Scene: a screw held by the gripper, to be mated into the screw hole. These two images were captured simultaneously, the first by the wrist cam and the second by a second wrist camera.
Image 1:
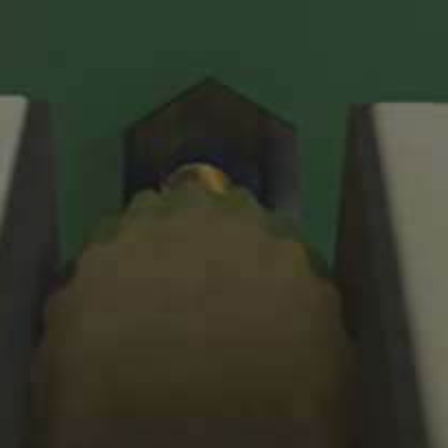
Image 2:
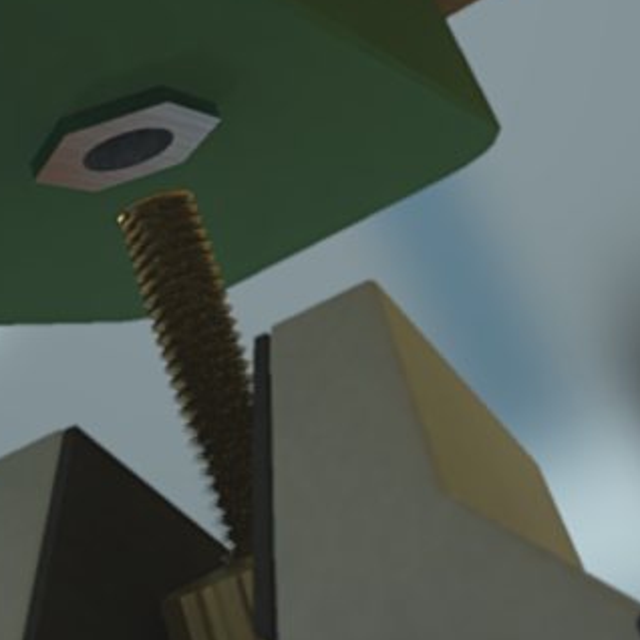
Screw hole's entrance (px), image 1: (210, 186)
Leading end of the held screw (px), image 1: (198, 208)
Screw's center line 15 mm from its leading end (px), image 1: (196, 285)
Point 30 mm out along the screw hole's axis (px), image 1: (216, 386)
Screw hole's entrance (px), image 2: (129, 150)
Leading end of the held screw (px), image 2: (155, 204)
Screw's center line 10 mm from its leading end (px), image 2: (198, 339)
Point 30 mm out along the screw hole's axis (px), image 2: (257, 591)
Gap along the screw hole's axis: 5 mm
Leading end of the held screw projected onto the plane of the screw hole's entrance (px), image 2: (137, 144)
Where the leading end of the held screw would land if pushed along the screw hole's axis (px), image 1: (198, 187)

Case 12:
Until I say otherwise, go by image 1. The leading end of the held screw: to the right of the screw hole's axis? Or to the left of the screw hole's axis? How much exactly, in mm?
1 mm left

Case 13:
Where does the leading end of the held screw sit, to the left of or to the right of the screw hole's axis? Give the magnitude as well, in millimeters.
1 mm left

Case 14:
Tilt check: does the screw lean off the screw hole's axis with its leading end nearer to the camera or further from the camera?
Further

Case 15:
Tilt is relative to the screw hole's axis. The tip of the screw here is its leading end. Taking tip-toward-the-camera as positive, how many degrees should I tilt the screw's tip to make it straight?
2.2 degrees

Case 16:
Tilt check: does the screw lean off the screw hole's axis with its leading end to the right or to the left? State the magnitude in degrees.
0.1° right

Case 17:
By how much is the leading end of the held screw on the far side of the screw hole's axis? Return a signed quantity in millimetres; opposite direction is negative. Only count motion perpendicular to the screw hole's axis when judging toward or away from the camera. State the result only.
0
